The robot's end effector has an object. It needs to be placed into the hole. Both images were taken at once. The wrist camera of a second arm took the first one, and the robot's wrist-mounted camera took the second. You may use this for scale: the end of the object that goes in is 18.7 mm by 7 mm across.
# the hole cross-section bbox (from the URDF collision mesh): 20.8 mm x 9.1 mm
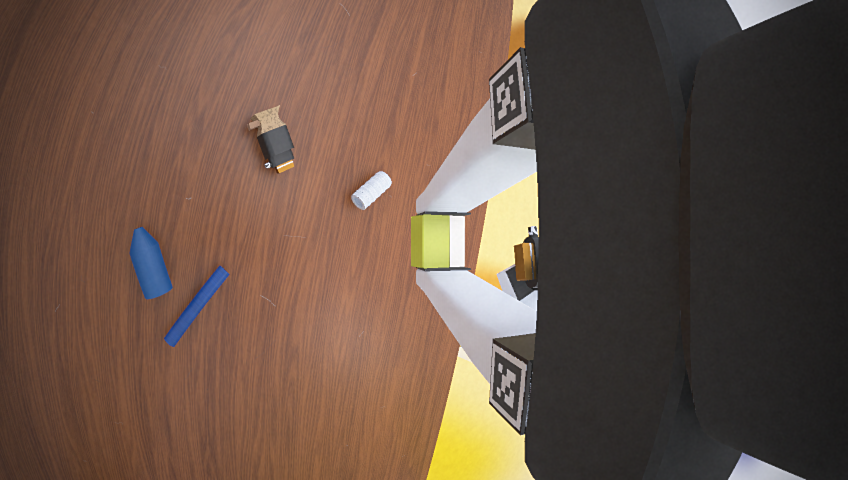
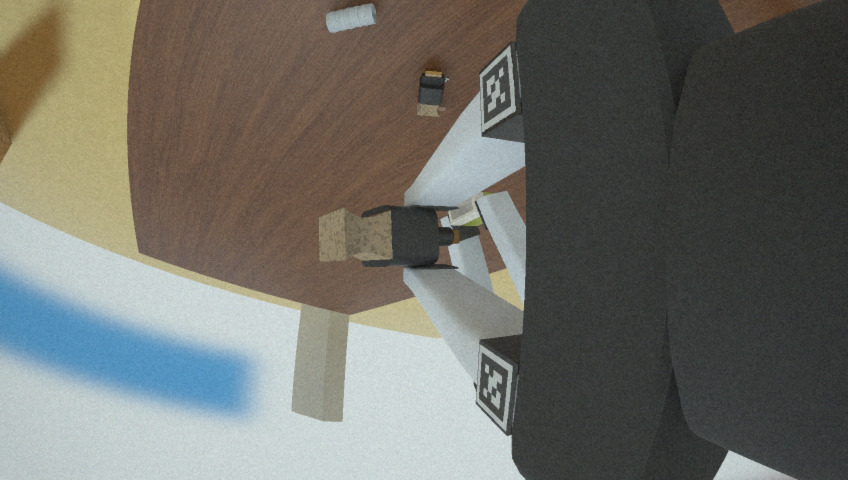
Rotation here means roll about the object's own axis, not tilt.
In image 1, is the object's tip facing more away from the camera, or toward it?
toward
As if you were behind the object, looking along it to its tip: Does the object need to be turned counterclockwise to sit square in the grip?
no
